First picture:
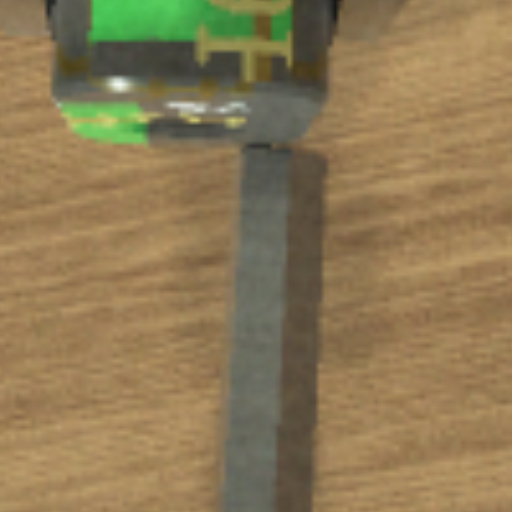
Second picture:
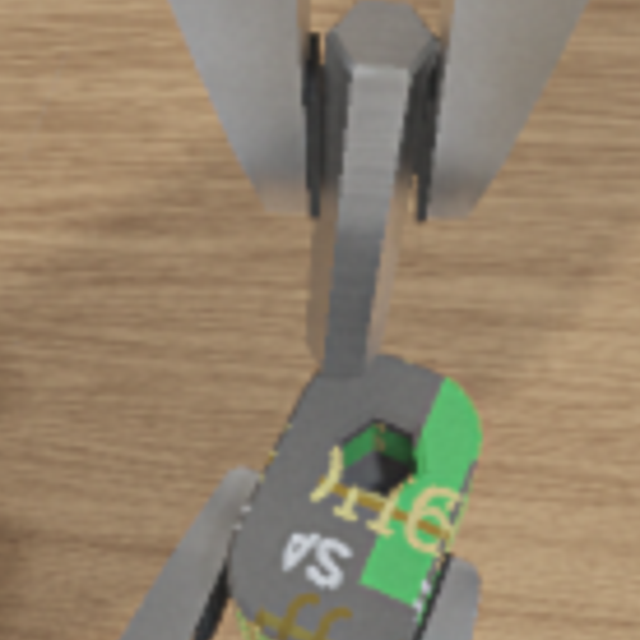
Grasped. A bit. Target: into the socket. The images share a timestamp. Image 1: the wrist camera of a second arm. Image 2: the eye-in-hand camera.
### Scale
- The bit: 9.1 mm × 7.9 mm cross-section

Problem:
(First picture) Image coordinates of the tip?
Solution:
(280, 149)

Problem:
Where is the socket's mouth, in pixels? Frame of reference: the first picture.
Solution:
(184, 129)

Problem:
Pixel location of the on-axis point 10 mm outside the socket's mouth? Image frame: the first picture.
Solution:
(182, 247)

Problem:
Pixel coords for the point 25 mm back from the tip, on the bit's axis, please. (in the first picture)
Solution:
(266, 432)

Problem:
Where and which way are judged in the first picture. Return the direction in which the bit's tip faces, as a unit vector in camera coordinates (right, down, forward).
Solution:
[0.07, -0.95, 0.29]

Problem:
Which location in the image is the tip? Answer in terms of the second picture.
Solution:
(342, 346)

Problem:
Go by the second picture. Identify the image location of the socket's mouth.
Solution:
(379, 452)

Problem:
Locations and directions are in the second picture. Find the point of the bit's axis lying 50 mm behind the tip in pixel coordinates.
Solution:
(374, 101)

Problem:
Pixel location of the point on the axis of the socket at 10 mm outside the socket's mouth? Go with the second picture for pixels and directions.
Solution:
(382, 417)

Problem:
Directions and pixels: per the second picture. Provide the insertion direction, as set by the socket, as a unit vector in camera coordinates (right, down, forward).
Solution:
[-0.04, 0.61, 0.79]

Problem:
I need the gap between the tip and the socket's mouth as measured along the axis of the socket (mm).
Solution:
0.3 mm

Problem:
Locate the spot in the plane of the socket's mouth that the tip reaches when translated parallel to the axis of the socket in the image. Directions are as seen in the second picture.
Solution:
(342, 347)

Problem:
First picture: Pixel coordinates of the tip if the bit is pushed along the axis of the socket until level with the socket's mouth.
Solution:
(280, 145)

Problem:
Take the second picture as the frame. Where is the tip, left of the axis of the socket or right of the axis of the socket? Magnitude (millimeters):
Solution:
Left, 4.8 mm

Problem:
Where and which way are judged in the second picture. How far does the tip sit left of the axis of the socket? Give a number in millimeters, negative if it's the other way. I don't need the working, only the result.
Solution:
4.8

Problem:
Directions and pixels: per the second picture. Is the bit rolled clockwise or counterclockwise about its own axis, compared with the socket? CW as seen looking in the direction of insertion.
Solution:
Counterclockwise

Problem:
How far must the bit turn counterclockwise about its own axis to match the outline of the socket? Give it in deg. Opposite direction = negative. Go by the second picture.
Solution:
-21

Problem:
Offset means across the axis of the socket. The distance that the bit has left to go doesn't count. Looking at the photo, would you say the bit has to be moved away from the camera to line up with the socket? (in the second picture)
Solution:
No

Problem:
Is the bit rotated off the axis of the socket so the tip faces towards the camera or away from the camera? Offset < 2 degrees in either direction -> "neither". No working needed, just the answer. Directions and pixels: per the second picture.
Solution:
neither
